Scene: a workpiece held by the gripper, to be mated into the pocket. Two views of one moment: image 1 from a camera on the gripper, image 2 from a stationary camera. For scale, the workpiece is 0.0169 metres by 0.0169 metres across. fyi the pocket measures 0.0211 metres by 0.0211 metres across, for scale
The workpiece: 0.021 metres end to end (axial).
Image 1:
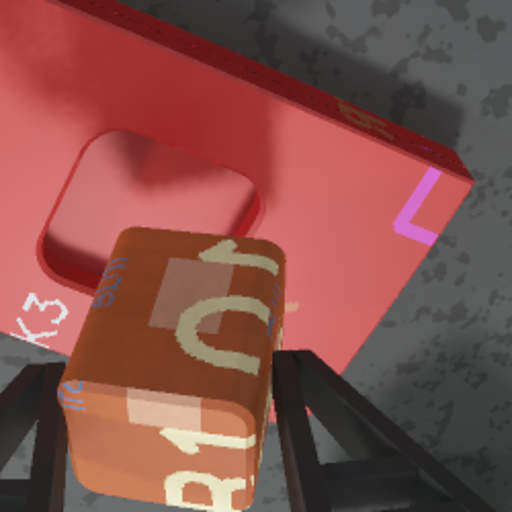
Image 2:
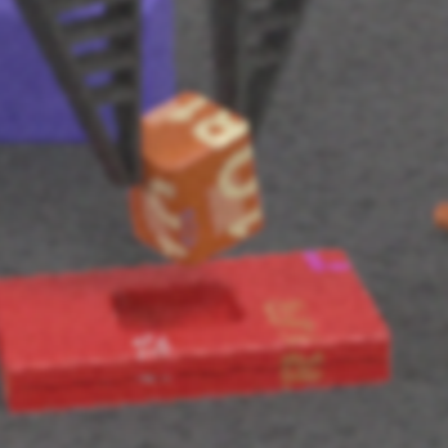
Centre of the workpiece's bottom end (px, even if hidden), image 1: (203, 290)
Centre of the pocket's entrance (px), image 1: (149, 231)
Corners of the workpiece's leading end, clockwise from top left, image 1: (123, 225), (281, 241), (277, 349), (135, 332)
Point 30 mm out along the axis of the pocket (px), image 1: (154, 415)
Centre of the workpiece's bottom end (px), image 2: (199, 231)
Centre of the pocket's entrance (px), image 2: (176, 306)
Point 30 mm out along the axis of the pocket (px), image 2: (171, 138)
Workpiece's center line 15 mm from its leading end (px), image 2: (185, 158)
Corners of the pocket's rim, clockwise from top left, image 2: (107, 290), (228, 279), (248, 322), (122, 333)
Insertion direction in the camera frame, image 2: [0.10, 0.91, 0.41]
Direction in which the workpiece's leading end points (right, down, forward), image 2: [0.25, 0.75, 0.61]
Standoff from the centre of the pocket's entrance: 12 mm
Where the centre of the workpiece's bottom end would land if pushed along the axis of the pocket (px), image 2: (201, 298)
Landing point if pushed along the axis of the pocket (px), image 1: (196, 227)

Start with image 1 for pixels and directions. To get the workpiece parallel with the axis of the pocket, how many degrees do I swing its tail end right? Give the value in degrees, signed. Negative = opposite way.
14.8

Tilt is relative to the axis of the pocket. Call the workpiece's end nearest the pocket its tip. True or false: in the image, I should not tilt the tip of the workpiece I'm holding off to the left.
False

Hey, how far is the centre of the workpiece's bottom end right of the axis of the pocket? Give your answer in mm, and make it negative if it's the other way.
5

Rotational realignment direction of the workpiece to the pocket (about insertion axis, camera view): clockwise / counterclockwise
clockwise

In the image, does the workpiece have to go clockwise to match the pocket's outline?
Yes.

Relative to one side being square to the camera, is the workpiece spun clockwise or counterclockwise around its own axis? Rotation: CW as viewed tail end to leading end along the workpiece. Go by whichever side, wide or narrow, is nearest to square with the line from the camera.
Counterclockwise

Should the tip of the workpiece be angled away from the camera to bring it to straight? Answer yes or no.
yes

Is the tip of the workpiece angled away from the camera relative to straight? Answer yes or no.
no

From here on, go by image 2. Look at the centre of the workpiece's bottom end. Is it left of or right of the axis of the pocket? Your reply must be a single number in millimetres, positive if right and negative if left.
4

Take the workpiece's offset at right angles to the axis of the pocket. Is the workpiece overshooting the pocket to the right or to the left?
right
